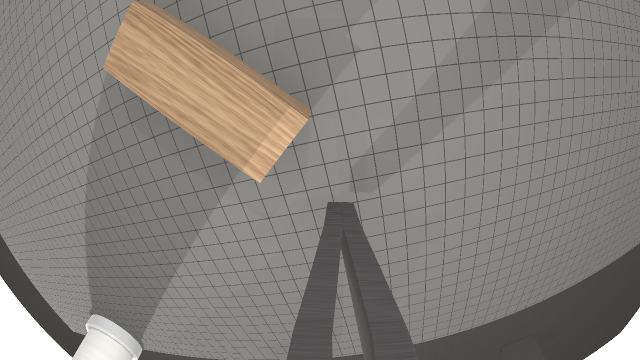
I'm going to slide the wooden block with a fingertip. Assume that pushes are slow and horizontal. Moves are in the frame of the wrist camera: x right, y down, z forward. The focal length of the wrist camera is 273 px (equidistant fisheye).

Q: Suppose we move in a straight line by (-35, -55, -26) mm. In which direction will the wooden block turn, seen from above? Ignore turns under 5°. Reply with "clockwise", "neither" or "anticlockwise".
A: anticlockwise

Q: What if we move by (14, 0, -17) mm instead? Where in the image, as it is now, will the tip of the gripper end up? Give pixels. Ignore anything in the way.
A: (369, 217)

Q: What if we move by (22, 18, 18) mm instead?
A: (371, 237)

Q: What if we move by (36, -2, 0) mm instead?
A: (401, 209)

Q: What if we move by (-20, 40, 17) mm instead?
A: (305, 271)

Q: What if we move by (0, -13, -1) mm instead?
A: (340, 190)

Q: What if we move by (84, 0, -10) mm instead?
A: (480, 211)
